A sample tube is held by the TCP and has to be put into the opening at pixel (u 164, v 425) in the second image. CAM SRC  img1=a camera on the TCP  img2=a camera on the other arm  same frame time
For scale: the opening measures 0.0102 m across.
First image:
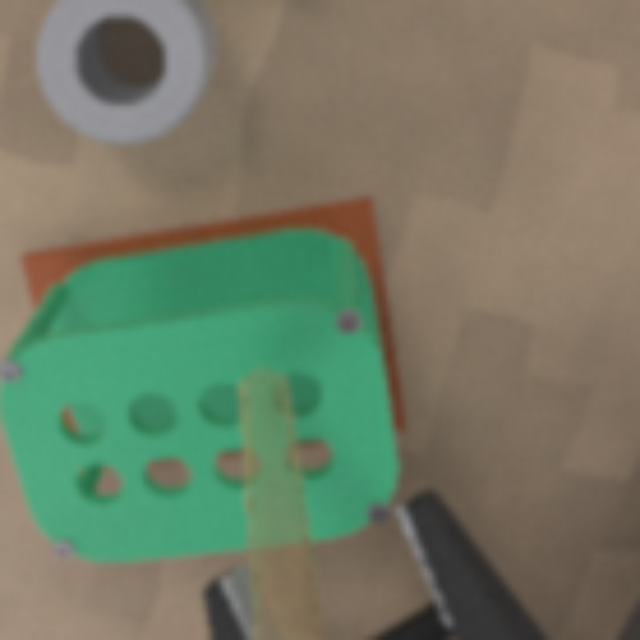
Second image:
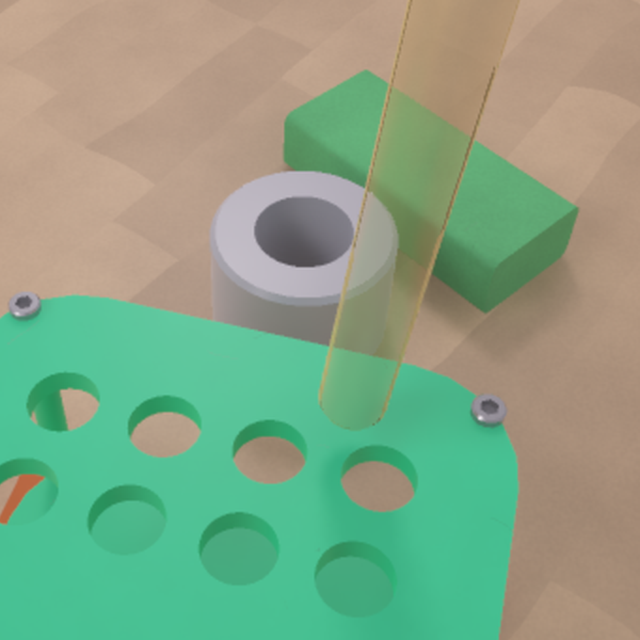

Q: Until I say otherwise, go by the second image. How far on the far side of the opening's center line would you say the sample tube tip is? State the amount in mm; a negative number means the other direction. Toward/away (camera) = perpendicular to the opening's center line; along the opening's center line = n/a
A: -1
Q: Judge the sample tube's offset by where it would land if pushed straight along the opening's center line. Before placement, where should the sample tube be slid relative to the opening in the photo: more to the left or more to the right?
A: It should be slid more to the left.
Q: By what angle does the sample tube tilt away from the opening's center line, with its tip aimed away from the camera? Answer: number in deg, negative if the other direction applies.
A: 4
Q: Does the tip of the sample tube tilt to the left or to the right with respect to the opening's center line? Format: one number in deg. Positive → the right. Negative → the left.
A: -4
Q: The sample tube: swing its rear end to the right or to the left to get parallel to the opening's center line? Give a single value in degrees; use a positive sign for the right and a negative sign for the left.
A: -4
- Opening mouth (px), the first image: x=152, y=414
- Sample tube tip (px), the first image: x=263, y=387
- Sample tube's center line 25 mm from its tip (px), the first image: x=270, y=452
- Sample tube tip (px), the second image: x=351, y=403
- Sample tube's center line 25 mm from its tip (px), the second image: x=383, y=287
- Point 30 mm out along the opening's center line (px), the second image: x=150, y=280
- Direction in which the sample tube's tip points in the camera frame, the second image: [-0.06, 0.61, 0.79]
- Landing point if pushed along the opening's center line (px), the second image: x=348, y=431
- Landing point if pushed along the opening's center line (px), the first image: x=265, y=372
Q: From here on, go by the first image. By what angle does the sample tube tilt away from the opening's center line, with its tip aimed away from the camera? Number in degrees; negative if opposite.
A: 0
